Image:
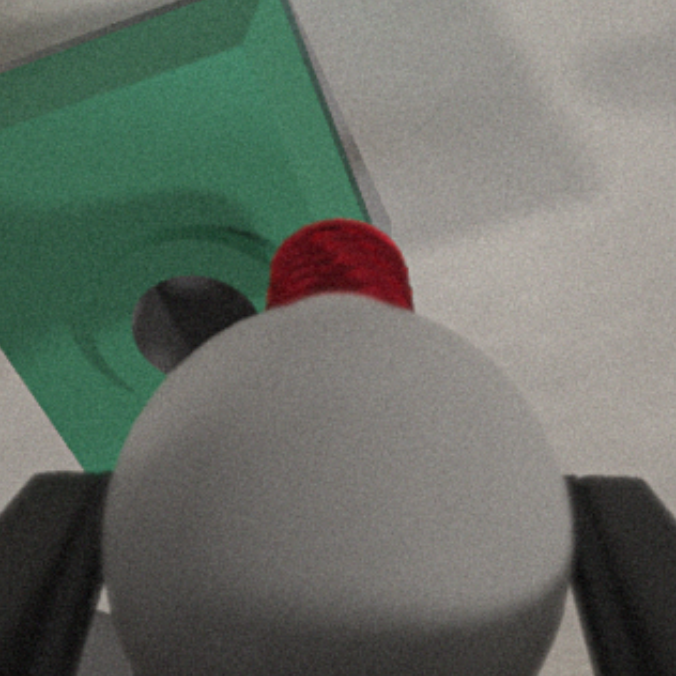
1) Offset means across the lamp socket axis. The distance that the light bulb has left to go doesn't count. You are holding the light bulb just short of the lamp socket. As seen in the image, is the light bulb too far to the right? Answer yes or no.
Yes
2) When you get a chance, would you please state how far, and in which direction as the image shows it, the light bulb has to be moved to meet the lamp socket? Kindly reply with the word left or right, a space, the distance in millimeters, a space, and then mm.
left 16.8 mm
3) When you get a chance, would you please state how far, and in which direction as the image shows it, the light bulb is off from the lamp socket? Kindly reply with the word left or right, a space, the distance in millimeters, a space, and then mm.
right 16.8 mm
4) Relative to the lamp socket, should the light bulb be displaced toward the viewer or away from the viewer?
Away from the viewer
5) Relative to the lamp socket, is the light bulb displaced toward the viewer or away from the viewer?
Toward the viewer
